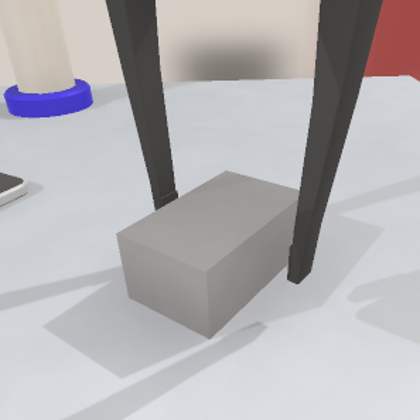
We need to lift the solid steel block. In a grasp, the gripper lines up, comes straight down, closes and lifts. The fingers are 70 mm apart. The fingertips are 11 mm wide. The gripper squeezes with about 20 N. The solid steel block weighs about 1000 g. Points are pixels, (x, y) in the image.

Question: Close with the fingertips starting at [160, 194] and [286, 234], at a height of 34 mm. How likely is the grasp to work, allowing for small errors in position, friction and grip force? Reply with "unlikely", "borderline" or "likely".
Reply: borderline
